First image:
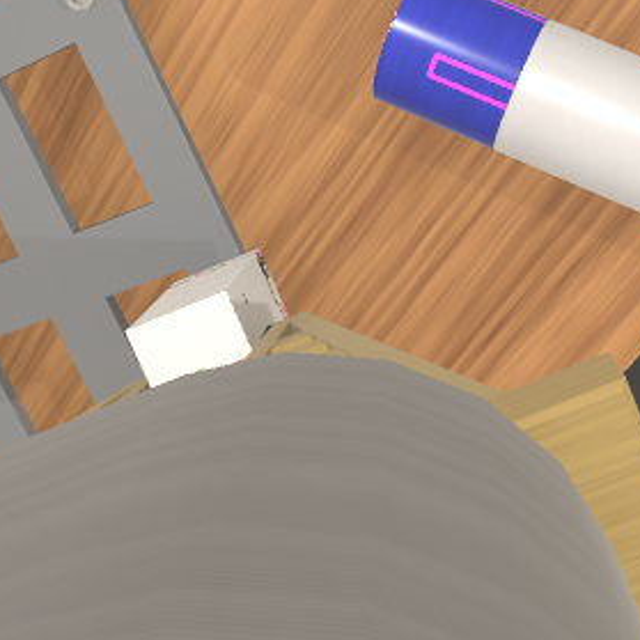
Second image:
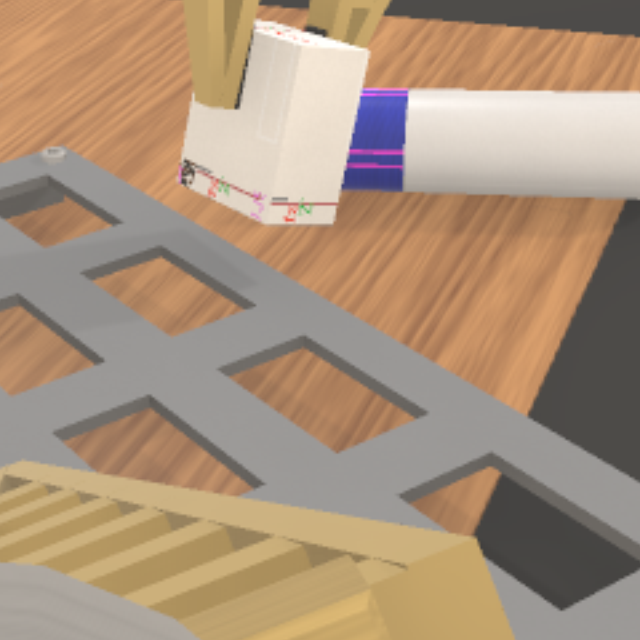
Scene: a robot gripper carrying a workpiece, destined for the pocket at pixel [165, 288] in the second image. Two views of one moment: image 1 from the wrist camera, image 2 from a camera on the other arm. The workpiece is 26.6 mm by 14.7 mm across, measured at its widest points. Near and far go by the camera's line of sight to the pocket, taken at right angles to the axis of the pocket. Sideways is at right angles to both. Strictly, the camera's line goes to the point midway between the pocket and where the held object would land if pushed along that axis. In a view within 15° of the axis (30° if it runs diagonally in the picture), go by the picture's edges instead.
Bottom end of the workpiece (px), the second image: (253,203)
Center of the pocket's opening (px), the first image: (180,356)
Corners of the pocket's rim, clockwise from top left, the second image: (79,272), (160,245), (257,305), (171,337)
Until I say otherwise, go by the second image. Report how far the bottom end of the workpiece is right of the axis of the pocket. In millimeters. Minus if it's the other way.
15.6
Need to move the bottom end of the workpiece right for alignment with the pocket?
No
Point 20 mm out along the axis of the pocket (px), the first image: (124,410)
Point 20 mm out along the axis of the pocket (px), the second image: (160,182)
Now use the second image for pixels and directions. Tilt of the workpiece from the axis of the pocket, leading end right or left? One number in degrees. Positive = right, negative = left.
-12
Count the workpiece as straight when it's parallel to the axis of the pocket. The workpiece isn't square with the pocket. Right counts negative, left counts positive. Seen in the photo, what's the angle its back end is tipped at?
-12°
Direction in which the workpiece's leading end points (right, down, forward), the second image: [-0.15, 0.93, 0.32]
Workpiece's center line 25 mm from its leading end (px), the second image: (280,61)
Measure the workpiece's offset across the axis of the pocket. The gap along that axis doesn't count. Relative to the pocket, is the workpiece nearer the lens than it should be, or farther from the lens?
Farther
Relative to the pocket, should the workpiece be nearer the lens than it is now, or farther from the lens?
Nearer
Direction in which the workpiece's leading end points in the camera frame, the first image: [0.00, -0.15, 0.99]
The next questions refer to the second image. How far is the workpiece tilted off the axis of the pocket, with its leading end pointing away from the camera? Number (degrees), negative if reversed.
-12
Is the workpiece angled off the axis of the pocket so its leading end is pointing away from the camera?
No
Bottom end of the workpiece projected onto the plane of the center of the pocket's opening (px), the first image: (272,316)
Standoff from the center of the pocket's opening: 9.7 mm
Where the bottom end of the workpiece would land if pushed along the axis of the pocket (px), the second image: (253,252)
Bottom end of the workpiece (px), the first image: (250,339)
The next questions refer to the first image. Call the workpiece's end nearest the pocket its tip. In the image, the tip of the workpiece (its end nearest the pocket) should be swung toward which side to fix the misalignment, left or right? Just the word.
right
